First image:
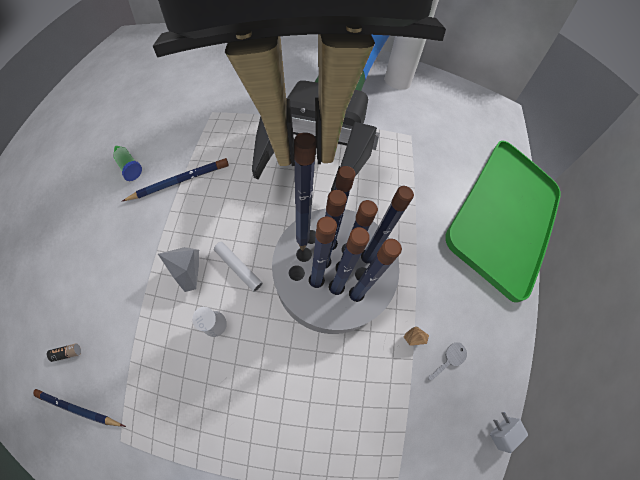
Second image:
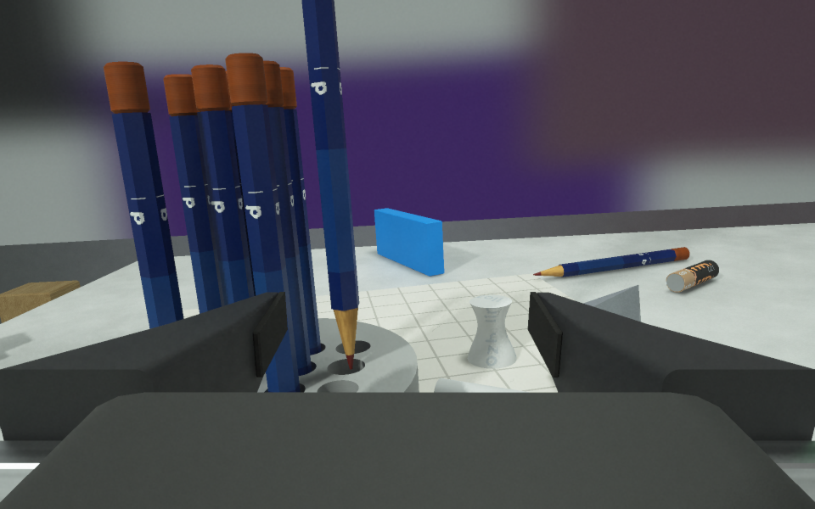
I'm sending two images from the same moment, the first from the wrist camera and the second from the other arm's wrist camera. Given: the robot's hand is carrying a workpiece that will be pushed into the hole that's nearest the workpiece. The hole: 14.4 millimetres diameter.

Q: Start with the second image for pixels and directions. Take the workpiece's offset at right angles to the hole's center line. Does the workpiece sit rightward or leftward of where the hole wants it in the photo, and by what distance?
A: Rightward, 1.8 mm
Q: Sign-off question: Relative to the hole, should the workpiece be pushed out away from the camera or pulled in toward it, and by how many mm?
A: Out away from the camera, 2.9 mm
